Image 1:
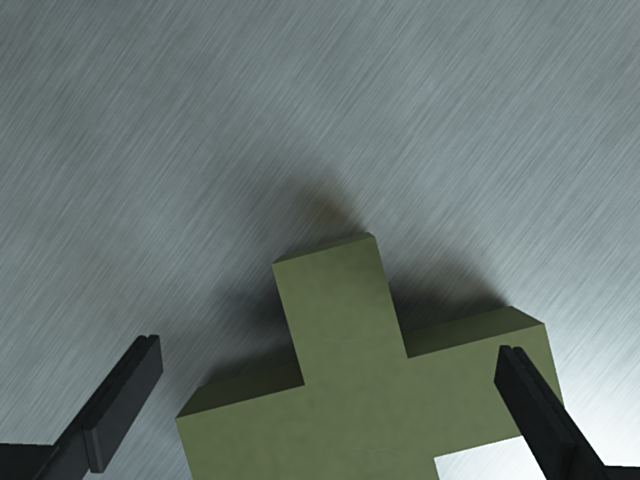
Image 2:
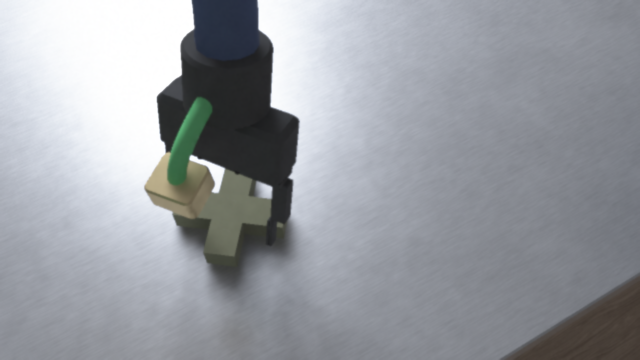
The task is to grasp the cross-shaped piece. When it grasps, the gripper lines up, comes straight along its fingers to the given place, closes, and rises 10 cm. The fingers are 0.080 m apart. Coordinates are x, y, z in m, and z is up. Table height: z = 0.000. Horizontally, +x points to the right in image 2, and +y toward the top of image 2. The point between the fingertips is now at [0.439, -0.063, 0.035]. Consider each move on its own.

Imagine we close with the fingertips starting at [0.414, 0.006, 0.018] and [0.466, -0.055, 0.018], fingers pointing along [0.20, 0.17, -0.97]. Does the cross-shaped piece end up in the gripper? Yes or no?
No

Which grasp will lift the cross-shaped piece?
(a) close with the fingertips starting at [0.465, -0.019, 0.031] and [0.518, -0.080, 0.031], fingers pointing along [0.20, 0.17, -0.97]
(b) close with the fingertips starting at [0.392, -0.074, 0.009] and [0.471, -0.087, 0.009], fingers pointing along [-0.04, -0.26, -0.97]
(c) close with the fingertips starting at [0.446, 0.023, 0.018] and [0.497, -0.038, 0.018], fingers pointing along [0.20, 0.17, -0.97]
(b)

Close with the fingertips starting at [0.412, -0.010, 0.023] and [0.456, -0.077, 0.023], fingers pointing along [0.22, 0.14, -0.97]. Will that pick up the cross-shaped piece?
No.

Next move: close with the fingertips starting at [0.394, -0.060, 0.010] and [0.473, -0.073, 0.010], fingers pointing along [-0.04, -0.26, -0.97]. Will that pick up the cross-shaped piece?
Yes.

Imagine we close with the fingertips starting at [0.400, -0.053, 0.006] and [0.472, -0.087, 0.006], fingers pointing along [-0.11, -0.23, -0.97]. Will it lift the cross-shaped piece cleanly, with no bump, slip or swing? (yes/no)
no

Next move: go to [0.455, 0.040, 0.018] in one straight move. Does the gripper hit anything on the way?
No.
